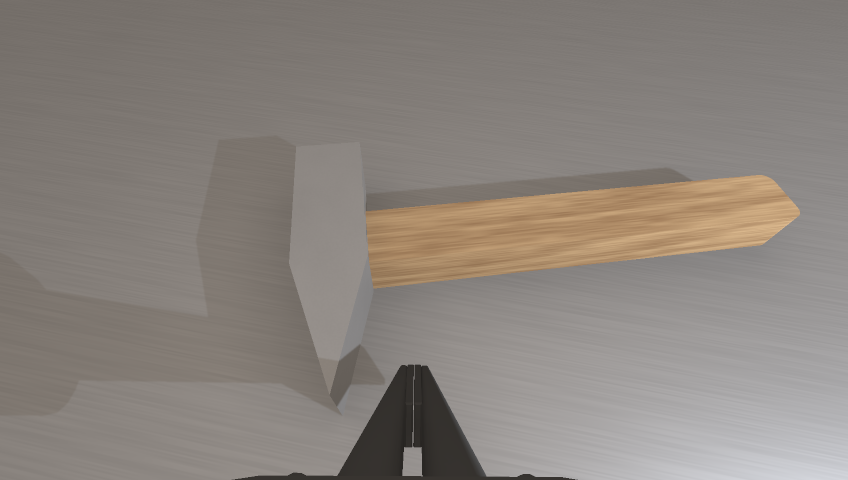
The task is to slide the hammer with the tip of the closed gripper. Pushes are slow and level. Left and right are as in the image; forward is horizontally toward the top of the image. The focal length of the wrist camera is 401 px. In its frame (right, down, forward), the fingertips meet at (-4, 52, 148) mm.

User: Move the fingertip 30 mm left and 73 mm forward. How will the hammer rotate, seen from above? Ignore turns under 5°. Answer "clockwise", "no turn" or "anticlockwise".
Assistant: no turn

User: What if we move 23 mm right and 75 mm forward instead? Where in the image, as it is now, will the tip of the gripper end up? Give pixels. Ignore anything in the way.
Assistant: (463, 221)
